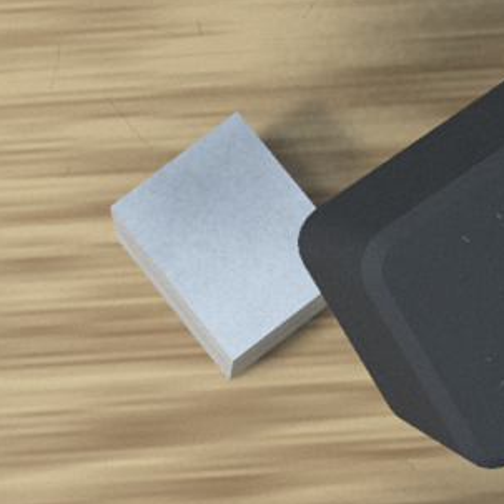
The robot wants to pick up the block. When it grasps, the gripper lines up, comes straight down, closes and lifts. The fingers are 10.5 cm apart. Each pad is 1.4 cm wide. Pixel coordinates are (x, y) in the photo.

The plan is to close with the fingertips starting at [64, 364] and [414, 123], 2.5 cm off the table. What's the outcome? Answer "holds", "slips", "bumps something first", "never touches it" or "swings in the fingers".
holds
